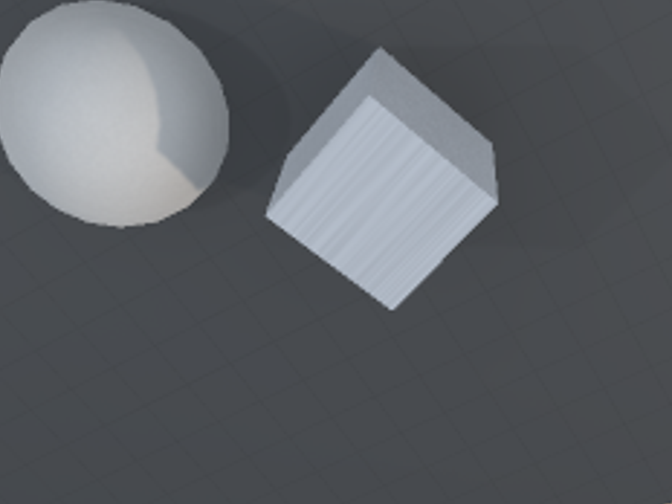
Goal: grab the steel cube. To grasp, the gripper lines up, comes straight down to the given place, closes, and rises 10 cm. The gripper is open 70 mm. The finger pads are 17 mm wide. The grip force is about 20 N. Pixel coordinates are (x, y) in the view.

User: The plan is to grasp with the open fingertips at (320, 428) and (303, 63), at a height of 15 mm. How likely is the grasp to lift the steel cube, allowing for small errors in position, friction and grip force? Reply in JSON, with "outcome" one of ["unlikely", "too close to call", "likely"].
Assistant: {"outcome": "unlikely"}
